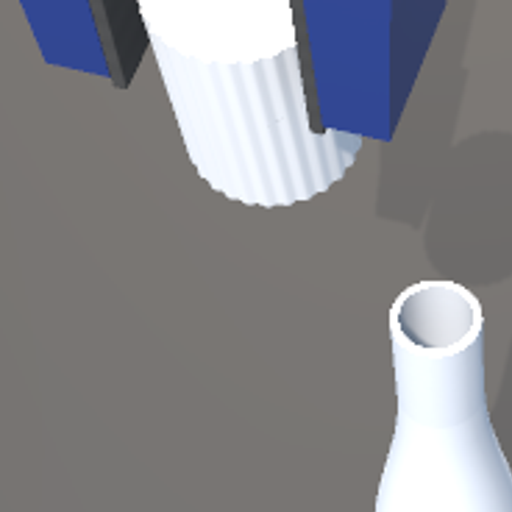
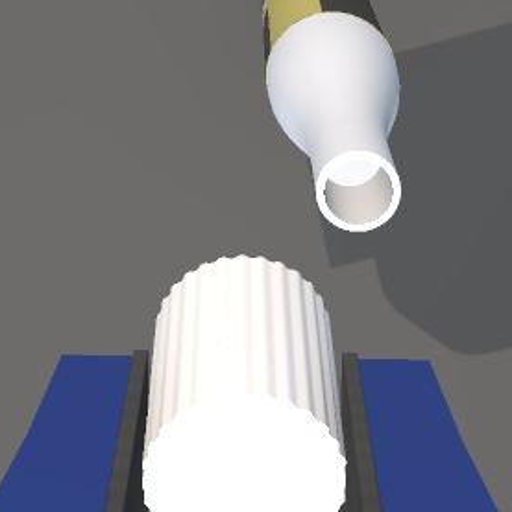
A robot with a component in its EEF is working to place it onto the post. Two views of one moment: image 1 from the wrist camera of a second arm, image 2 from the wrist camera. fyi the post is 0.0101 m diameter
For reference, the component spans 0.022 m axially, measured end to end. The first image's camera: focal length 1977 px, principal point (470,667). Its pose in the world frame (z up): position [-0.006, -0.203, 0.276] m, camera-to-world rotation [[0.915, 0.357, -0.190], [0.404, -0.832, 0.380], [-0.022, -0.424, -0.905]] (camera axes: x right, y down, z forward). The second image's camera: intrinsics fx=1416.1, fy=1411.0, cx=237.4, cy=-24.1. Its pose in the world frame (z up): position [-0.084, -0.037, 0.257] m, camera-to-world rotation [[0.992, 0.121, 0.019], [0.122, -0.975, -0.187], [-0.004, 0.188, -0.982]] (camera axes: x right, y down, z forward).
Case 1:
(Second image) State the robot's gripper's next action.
Swing the component's rear end 7° toward the camera, pivoting on its leading end. Shift the component 1.40 cm right and 0.21 cm toward the camera. Then guide it straight on.
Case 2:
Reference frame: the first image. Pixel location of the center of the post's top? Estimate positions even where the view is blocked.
(435,317)
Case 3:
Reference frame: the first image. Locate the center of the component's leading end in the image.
(275,127)
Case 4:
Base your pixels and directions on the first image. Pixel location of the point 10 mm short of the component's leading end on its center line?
(258,64)
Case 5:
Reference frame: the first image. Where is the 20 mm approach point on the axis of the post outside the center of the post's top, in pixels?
(428,199)
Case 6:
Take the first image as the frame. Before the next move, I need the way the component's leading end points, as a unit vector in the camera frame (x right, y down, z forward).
[0.05, 0.31, 0.95]
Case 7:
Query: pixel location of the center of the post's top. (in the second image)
(358,191)
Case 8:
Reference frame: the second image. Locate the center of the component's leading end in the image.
(243,332)
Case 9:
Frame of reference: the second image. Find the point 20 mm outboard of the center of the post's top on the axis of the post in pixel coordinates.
(373,256)
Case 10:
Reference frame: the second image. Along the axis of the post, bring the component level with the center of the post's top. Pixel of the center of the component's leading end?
(243,221)
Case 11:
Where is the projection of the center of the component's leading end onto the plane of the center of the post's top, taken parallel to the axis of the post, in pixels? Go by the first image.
(306,315)
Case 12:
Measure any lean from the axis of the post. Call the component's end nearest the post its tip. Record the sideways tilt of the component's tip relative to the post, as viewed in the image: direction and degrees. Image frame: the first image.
Right, 3°
